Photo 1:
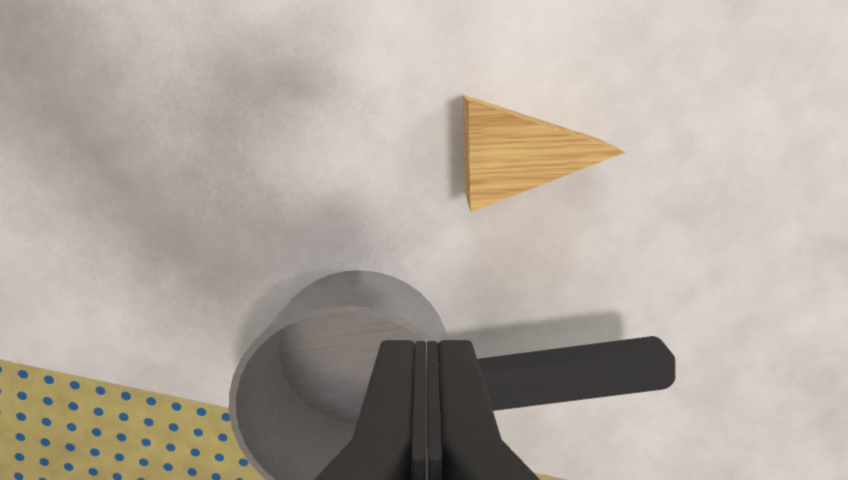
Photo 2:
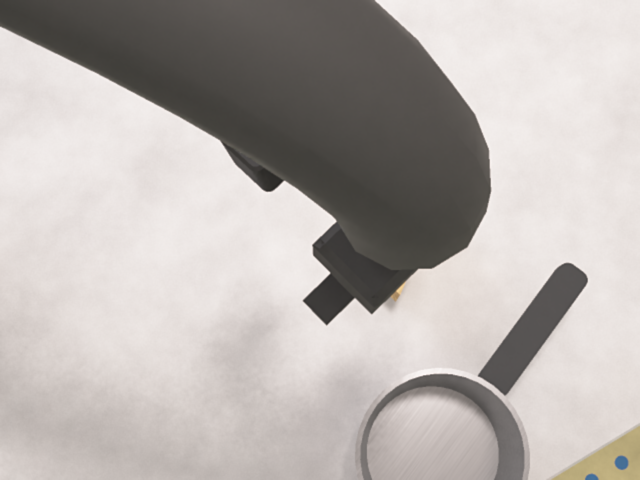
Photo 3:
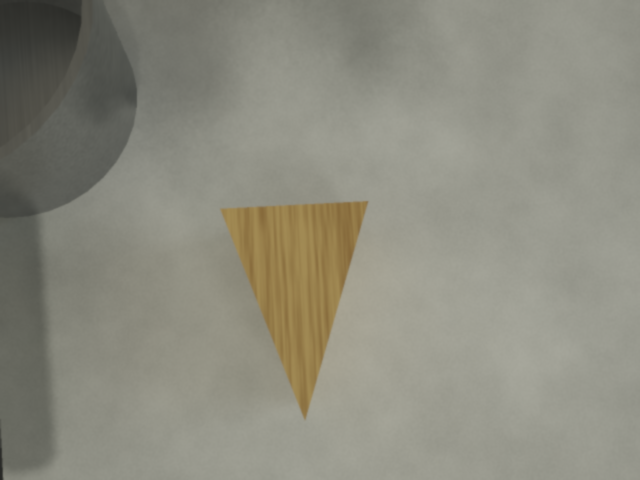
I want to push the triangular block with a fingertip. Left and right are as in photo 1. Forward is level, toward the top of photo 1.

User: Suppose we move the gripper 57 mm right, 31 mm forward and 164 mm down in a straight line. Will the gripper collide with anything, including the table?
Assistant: No
